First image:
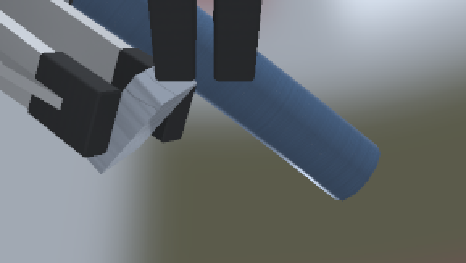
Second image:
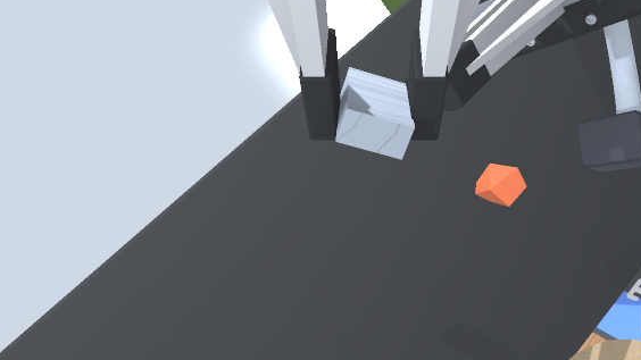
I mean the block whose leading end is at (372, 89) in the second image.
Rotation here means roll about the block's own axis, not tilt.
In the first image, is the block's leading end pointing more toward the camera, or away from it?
Toward
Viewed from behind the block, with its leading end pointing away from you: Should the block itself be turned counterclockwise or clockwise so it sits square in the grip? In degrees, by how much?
18° counterclockwise
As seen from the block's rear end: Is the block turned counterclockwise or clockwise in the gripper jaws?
Clockwise
